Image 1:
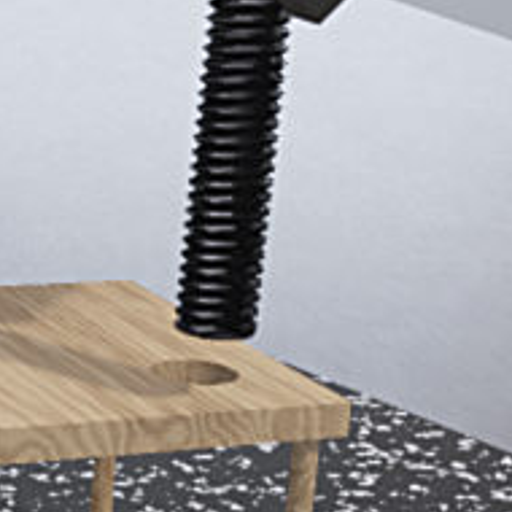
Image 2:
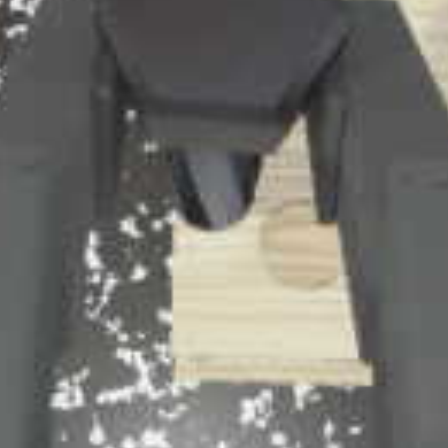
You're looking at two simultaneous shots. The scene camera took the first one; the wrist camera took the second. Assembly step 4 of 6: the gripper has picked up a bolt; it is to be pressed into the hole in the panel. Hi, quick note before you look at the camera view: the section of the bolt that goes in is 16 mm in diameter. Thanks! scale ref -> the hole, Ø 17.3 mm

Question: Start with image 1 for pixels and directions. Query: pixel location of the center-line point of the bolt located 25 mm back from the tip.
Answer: x=229, y=198
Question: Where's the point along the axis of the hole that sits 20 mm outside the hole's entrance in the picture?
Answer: x=204, y=272
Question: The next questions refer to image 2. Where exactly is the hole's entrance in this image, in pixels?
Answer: x=304, y=244
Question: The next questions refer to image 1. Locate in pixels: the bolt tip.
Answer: x=214, y=330
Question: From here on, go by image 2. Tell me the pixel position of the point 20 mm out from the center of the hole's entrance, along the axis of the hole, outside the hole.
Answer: x=314, y=223
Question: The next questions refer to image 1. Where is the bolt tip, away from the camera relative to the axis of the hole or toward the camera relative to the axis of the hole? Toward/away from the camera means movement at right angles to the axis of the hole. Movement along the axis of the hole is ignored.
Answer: Toward
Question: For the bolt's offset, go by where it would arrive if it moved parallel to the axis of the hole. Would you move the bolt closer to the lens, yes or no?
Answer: No
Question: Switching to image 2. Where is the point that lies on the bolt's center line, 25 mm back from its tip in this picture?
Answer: x=213, y=157
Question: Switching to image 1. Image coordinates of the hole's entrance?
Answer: x=195, y=371
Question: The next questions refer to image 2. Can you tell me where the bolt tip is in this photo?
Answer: x=211, y=189
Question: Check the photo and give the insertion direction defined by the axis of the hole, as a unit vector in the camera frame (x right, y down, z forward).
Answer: [0.01, 0.37, 0.93]
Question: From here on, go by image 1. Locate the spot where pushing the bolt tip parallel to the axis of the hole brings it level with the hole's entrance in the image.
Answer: x=207, y=401
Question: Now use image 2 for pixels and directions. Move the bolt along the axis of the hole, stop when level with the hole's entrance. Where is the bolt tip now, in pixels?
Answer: x=210, y=205
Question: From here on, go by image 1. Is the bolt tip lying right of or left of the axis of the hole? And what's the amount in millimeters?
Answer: Right, 3 mm
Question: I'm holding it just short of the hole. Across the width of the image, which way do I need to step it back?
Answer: To the left.
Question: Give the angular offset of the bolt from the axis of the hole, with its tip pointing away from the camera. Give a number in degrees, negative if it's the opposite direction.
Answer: 0
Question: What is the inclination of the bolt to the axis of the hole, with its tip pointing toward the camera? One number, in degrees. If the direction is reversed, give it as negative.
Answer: 0
